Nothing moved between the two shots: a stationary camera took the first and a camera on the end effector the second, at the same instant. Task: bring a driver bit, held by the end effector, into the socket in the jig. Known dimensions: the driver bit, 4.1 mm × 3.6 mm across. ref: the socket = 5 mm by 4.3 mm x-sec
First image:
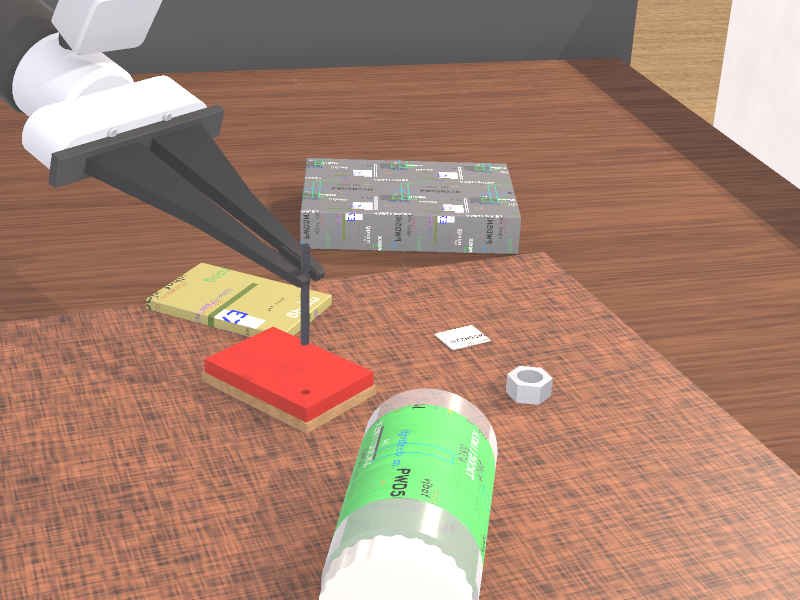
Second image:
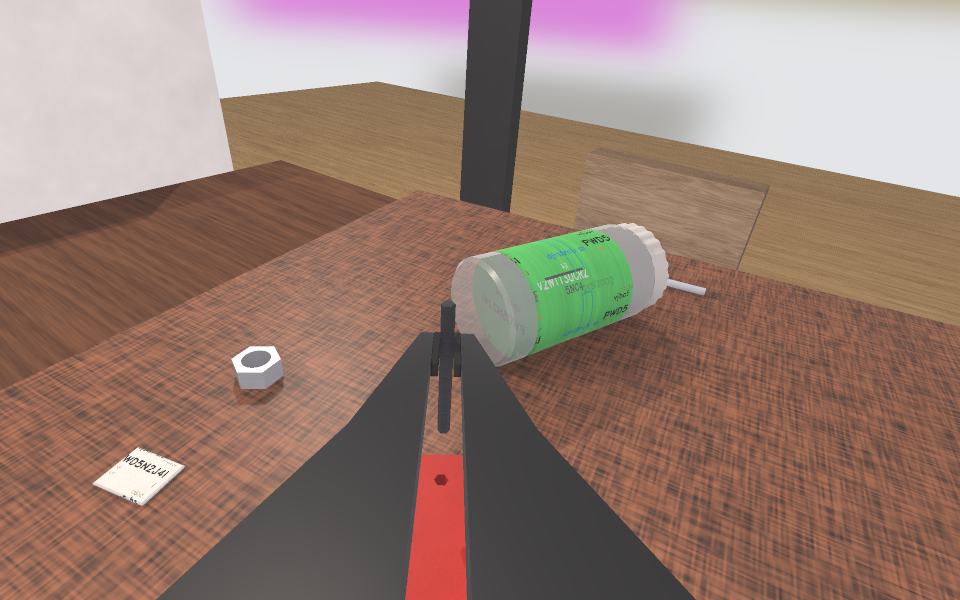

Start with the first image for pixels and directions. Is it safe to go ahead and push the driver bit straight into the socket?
Yes. It's lined up and straight, so push it straight in.
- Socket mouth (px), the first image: x=304, y=391
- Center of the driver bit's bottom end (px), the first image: x=304, y=343
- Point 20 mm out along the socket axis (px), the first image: x=305, y=354
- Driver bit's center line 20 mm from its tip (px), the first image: x=305, y=305
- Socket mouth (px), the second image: x=441, y=479
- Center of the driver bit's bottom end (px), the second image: x=443, y=430
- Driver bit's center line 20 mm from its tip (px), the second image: x=445, y=384
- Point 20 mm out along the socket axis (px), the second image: x=443, y=440
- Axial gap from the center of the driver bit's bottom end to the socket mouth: 25 mm
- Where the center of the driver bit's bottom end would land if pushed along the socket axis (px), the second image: x=441, y=480
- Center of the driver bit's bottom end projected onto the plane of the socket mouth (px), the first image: x=304, y=391
